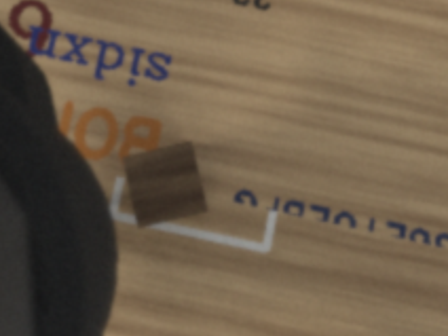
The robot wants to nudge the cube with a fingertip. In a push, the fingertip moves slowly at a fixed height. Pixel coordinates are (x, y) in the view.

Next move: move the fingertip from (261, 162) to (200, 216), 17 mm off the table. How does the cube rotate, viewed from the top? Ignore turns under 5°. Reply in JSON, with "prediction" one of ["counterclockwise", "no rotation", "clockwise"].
{"prediction": "clockwise"}
